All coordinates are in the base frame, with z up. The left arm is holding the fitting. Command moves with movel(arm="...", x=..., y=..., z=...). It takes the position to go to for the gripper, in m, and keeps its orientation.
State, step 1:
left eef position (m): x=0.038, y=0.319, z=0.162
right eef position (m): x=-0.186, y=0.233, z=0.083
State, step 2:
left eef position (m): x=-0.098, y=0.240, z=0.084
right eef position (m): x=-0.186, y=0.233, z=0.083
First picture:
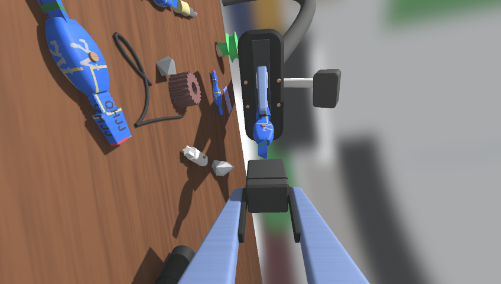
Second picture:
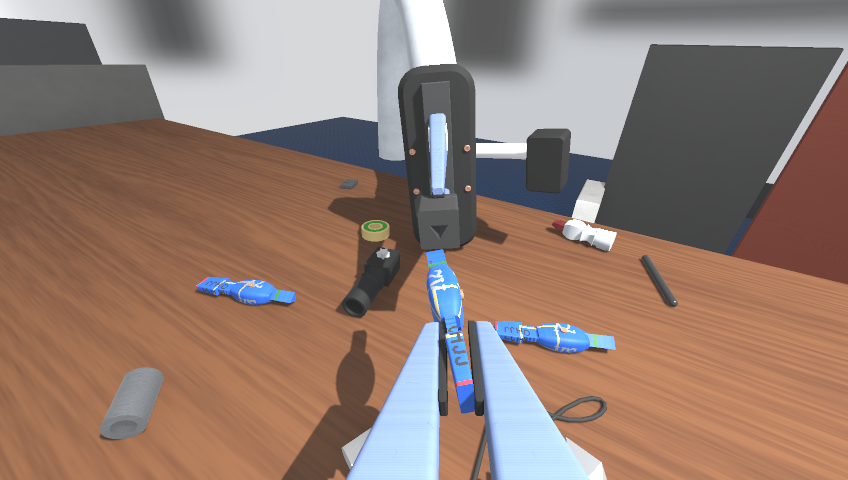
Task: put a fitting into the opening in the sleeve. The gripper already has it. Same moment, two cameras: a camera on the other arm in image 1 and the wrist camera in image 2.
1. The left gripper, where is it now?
x=-0.098, y=0.240, z=0.084
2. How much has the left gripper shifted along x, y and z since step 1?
x=-0.136, y=-0.079, z=-0.078
